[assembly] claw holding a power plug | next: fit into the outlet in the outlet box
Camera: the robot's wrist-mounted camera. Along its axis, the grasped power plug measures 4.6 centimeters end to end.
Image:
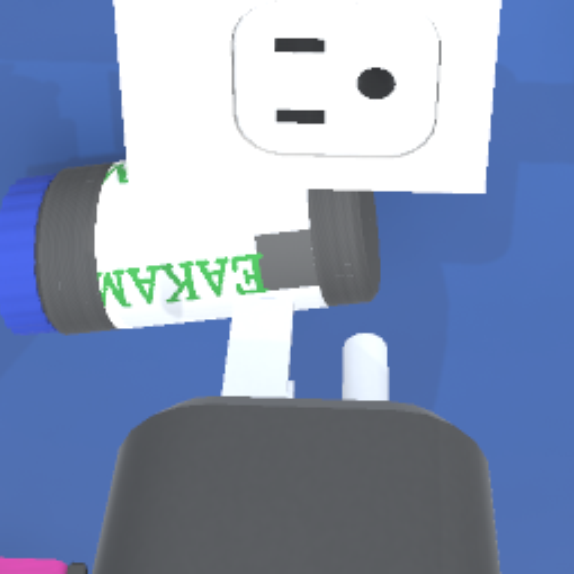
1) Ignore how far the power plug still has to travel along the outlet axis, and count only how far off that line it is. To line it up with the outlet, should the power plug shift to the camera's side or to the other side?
the camera's side
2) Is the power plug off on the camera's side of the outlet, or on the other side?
the other side
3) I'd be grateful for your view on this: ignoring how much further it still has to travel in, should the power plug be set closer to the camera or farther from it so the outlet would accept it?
closer
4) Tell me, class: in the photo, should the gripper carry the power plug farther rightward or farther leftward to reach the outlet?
It should carry it farther rightward.
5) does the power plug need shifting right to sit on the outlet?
yes
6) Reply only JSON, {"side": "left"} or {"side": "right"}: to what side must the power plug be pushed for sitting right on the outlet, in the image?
{"side": "right"}
